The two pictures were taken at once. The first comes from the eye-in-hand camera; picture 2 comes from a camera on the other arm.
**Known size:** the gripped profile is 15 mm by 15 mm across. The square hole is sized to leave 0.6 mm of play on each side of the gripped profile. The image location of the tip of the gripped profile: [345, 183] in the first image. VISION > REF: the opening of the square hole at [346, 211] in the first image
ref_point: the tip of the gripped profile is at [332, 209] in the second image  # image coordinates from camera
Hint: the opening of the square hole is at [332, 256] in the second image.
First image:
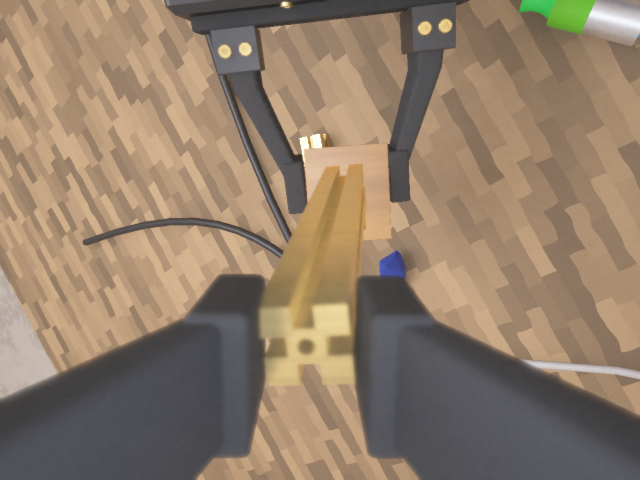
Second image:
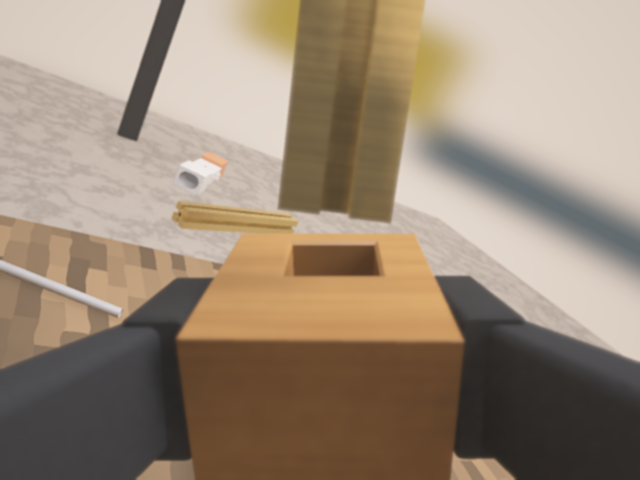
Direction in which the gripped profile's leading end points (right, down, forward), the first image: [0.11, -0.34, 0.94]
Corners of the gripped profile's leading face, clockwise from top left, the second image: [285, 198], [377, 209], [390, 223], [277, 209]
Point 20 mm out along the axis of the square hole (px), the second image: [331, 145]
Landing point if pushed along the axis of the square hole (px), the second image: [333, 287]
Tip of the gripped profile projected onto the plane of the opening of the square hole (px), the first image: [343, 181]
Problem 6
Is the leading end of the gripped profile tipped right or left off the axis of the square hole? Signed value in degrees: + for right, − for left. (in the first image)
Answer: 7.0
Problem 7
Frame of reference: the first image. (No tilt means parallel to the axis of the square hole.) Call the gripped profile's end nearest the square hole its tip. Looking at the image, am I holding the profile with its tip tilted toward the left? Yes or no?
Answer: No
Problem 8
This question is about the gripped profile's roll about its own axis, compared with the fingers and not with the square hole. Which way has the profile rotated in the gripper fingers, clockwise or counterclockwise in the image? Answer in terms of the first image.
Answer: Counterclockwise
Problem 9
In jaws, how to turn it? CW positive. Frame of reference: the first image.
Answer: +7.3°
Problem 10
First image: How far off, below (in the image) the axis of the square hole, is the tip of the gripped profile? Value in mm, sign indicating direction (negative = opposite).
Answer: -13.0
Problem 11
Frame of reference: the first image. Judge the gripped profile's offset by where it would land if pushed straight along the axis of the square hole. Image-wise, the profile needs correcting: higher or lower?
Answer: Lower
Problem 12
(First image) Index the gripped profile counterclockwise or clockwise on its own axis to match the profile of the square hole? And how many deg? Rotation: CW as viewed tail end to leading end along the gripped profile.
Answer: Clockwise, 1.8 deg
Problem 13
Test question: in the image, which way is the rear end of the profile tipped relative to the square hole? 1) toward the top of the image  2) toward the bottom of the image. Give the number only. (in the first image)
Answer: 2
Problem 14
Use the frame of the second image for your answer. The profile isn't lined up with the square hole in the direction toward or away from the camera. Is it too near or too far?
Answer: Too near
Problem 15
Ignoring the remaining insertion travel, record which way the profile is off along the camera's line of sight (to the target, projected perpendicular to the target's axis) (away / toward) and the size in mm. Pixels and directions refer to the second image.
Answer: Toward, 13.1 mm
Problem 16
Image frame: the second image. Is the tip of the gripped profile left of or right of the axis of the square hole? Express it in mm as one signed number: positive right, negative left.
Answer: 0.2
